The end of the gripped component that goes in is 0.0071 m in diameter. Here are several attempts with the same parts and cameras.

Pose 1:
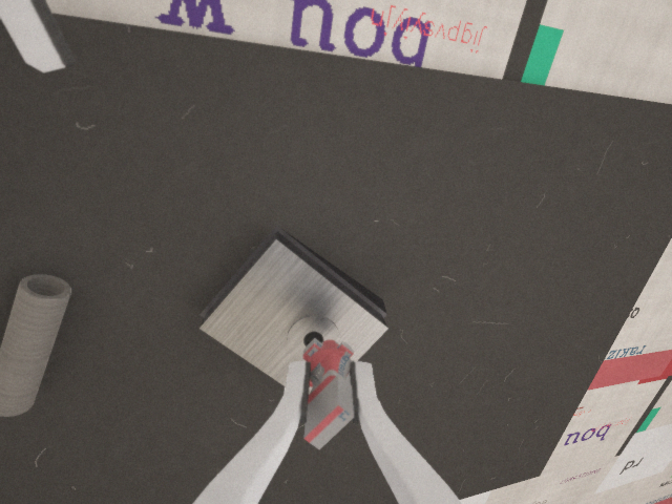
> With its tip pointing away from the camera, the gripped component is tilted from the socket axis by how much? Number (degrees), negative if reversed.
1
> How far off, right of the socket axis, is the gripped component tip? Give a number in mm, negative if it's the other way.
5.3
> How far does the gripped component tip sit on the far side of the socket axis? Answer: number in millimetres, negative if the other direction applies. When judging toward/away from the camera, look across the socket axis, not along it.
-0.8
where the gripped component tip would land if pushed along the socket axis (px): (327, 336)
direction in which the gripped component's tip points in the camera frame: [-0.01, -0.29, 0.96]

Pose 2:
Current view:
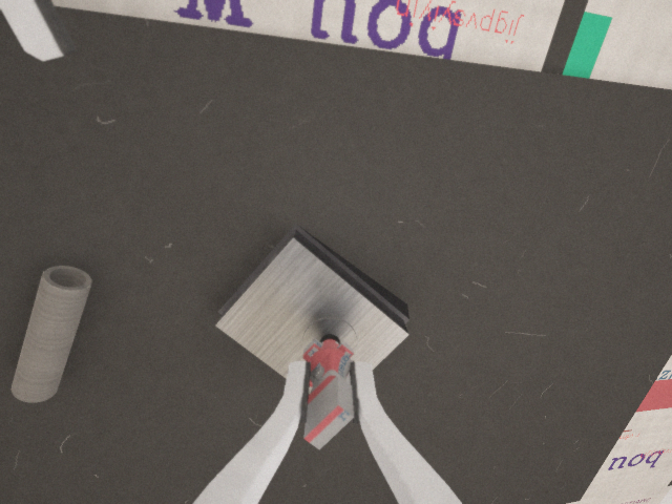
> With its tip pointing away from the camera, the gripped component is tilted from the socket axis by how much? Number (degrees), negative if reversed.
0
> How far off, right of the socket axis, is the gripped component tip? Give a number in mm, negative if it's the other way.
0.0
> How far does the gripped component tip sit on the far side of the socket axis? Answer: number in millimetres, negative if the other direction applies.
0.0
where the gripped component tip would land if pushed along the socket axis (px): (330, 343)
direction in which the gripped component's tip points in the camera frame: [-0.01, -0.29, 0.96]

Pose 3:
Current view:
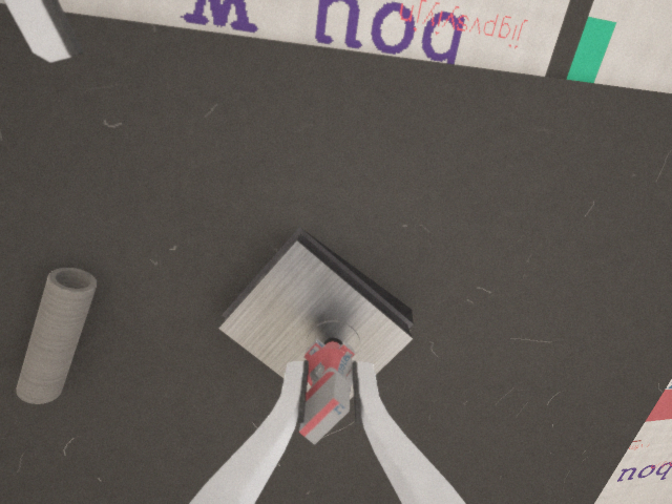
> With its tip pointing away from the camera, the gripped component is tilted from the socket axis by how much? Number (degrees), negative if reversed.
3
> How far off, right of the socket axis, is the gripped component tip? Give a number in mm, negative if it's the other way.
0.0
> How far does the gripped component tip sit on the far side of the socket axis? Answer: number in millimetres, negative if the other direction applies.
0.0
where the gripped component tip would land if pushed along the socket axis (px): (333, 347)
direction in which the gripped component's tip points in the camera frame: [0.05, -0.22, 0.98]

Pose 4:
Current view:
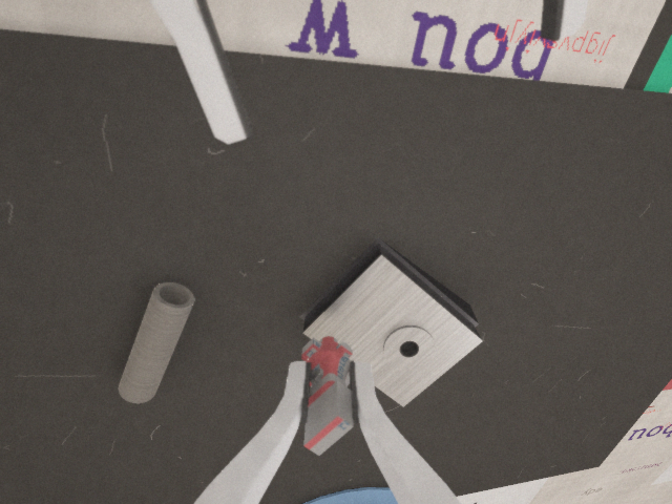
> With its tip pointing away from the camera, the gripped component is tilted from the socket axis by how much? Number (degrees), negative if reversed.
-1
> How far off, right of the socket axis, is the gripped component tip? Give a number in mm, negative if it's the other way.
-28.6
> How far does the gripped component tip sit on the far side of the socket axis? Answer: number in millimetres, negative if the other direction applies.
-14.6
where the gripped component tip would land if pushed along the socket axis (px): (329, 326)
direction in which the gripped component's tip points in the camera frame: [-0.01, -0.39, 0.92]

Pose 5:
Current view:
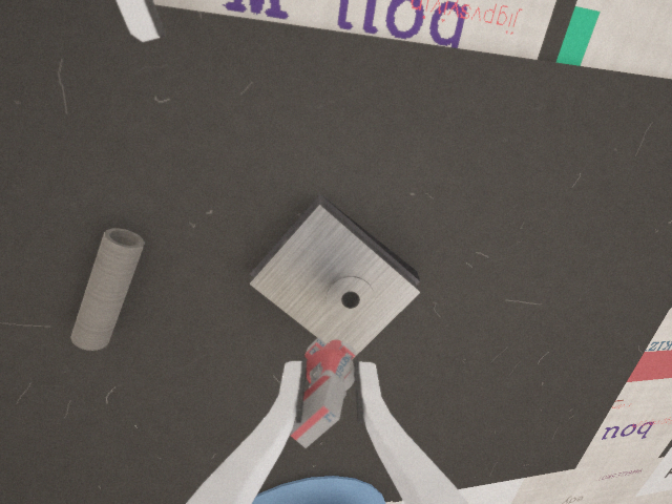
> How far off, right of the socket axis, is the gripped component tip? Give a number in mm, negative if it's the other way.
-6.1
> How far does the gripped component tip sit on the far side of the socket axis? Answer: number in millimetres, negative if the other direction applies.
6.5
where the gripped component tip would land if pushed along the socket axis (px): (336, 315)
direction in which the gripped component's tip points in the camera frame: [0.14, -0.29, 0.95]

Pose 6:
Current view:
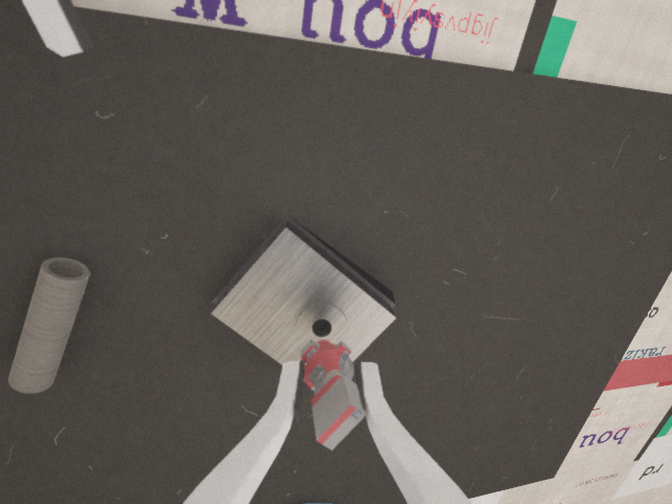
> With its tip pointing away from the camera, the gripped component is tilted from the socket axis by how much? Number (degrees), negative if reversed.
0
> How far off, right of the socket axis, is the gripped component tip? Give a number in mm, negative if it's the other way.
0.1
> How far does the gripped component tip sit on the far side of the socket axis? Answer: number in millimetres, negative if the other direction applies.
1.5
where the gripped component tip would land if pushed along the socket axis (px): (322, 331)
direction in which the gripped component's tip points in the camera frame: [-0.14, -0.29, 0.95]

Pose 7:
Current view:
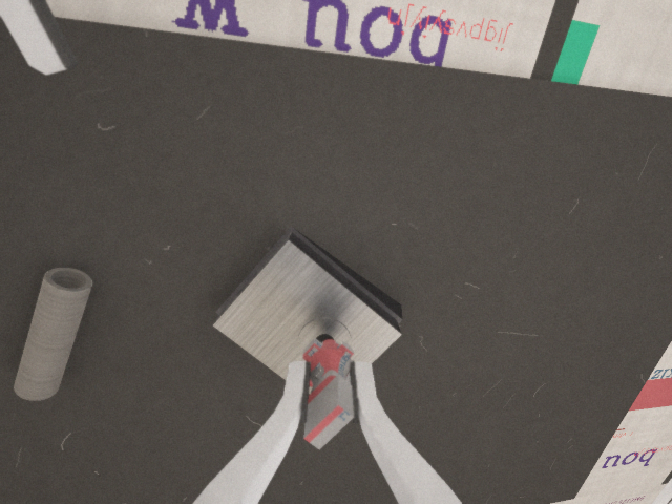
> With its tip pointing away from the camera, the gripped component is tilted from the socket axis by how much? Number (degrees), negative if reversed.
0
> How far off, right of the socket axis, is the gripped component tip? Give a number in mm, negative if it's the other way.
1.9
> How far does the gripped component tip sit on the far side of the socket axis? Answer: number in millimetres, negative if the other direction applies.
-1.8
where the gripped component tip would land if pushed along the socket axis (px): (330, 338)
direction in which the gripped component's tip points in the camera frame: [-0.01, -0.29, 0.96]

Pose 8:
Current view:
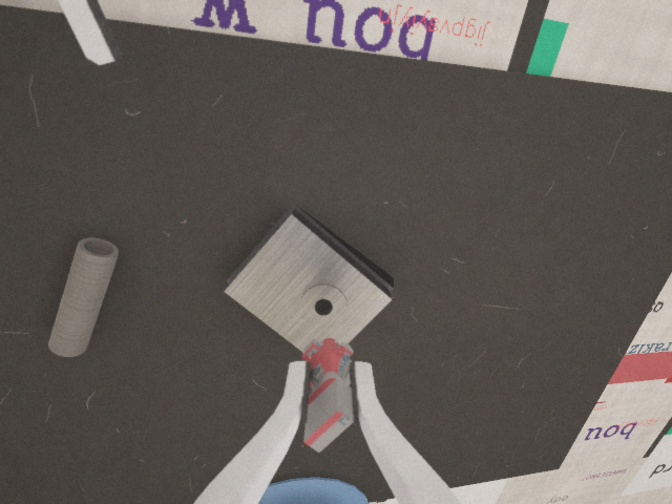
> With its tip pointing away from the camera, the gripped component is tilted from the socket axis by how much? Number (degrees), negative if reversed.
-2
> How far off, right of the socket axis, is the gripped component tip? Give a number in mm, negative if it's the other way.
2.8
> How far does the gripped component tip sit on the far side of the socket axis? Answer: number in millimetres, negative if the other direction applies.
1.9
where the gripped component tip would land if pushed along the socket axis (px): (330, 311)
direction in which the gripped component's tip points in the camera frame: [-0.01, -0.33, 0.94]
